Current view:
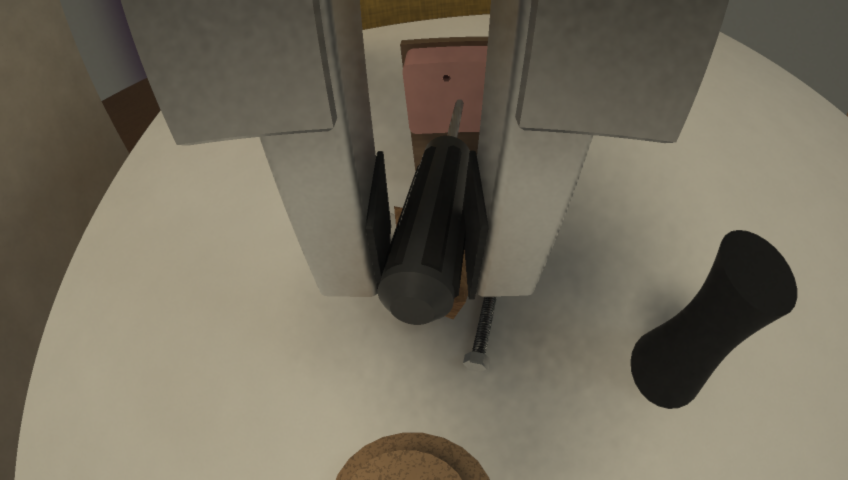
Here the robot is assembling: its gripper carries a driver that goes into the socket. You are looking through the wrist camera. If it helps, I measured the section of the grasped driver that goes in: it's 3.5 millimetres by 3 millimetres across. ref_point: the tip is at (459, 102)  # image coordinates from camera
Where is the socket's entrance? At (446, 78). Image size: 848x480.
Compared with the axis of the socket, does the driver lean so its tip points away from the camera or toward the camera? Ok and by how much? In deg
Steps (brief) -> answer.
Tip at (459, 102)
50 mm back along its center line: (446, 159)
If it were straight, that would be at (466, 176)
The difference has a component of 17.0 px toward the camera
At about 2.7 px/mm, that's 17.0 / 2.7 = 6.3 mm
Its tail end leans asin(6.3 / 50) = 7° that way, so its tip points away from the camera
Answer: away, 7 deg
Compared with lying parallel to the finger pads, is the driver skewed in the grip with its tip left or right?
right
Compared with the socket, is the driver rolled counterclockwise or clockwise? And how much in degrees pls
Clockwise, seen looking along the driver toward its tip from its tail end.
Can't tell exactly from this view: probably between 9 deg clockwise and 27 deg counterclockwise. I'd look again from closer, or from another side.
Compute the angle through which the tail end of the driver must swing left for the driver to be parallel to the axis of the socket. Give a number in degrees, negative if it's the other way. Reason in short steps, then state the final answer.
Tip at (459, 102)
50 mm back along its center line: (446, 159)
If it were straight, that would be at (466, 176)
The difference has a component of 18.5 px left
At about 3.38 px/mm, that's 18.5 / 3.38 = 5.5 mm
Its tail end leans asin(5.5 / 50) = 6° that way, so its tip points right
Answer: -6
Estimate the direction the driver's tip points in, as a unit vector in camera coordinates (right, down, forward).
[0.16, -0.65, 0.74]
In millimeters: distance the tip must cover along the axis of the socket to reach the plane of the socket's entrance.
28.7 mm
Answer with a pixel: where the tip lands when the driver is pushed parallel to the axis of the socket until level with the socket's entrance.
(457, 76)
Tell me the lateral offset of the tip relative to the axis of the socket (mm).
5.1 mm
